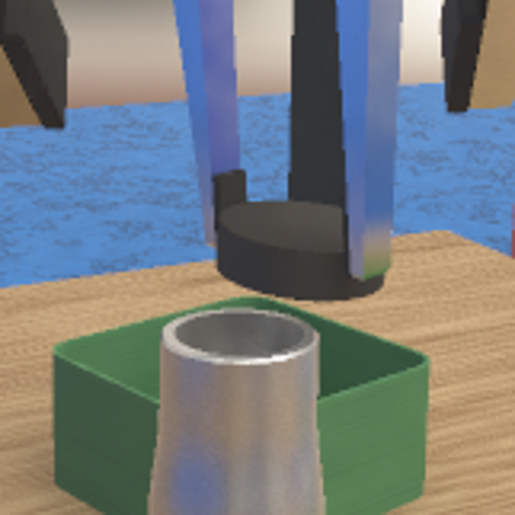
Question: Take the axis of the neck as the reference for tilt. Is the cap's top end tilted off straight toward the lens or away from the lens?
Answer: Toward the lens, 2 degrees.
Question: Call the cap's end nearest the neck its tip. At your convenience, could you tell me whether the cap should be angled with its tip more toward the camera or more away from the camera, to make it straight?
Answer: Toward
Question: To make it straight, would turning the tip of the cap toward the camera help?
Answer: Yes
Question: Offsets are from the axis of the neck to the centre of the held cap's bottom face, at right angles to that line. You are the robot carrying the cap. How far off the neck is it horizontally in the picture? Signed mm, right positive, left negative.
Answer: +14.1 mm
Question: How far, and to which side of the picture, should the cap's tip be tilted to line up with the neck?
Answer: 5° to the right
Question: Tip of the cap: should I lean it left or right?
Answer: Right.
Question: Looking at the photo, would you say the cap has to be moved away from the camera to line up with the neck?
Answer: No
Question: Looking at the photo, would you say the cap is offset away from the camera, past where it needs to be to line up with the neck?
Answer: Yes
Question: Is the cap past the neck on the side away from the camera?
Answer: Yes
